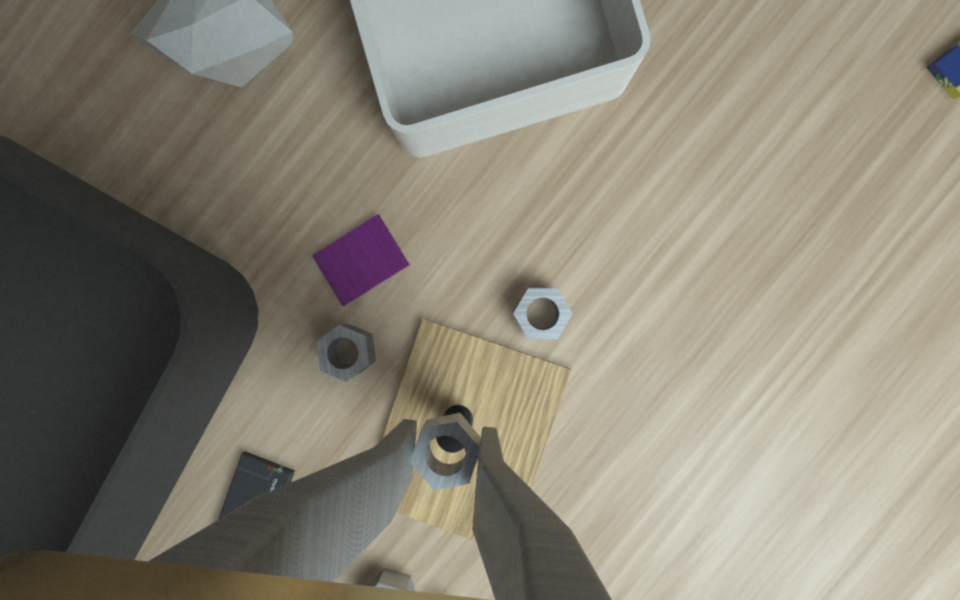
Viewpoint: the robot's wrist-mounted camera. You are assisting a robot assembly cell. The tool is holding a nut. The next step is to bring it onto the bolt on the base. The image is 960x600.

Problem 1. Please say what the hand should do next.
It's lined up and straight, so push it straight on.
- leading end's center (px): (449,444)
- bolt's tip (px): (452,436)
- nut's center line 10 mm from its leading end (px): (445,455)
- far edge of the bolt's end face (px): (446,452)
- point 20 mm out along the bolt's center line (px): (445,457)
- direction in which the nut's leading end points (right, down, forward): [0.05, 0.00, 1.00]
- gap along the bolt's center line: 8.3 mm
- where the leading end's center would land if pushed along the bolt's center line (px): (451,437)
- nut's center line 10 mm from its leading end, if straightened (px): (445,455)
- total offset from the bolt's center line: 0.1 mm
